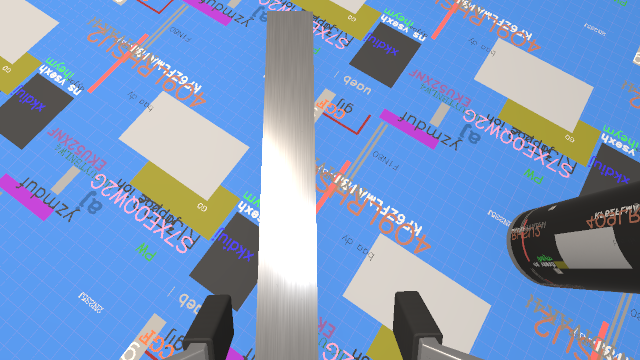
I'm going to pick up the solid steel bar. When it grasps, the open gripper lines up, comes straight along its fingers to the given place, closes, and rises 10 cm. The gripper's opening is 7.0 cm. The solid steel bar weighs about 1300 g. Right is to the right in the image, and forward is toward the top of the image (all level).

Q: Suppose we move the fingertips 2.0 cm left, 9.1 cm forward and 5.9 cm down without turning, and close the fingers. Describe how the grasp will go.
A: It's held firmly, and lifts cleanly.

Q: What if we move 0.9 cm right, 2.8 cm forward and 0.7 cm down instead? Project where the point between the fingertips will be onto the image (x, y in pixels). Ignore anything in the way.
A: (332, 249)

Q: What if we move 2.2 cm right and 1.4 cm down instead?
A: (358, 309)
